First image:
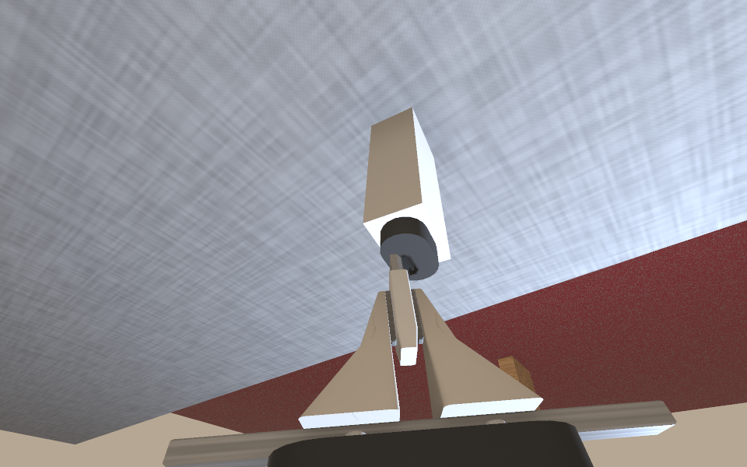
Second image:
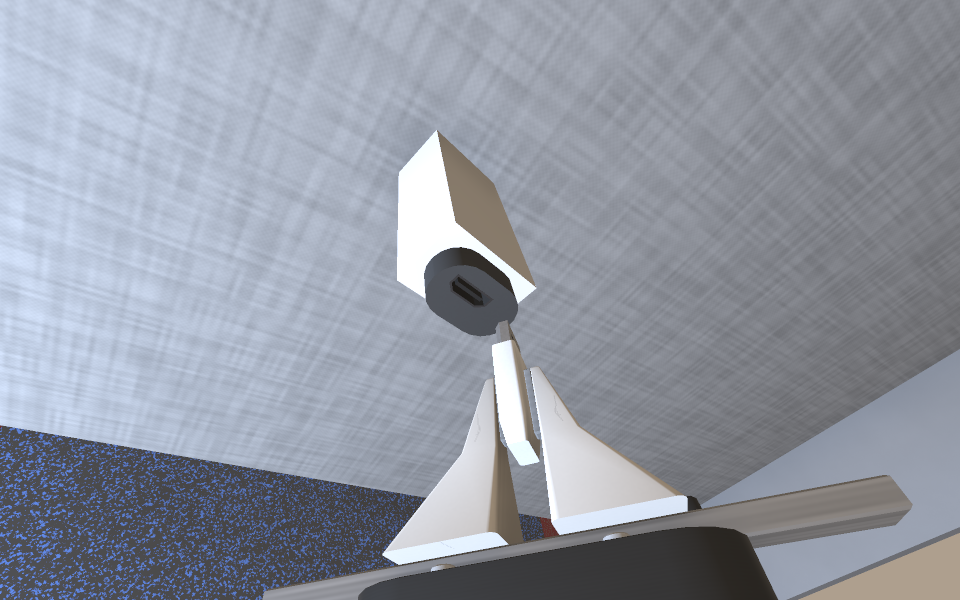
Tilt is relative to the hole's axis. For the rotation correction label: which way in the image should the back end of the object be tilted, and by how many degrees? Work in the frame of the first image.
Left, 6°

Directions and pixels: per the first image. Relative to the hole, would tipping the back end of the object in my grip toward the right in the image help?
No

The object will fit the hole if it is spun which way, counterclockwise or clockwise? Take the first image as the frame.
counterclockwise

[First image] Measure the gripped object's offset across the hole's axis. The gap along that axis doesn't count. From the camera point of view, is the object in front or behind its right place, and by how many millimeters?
In front, 13.2 mm

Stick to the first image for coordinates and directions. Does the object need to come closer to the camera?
No.

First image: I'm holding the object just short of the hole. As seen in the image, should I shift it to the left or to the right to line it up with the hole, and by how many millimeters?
To the right, 5.9 mm

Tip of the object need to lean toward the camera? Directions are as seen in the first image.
Yes
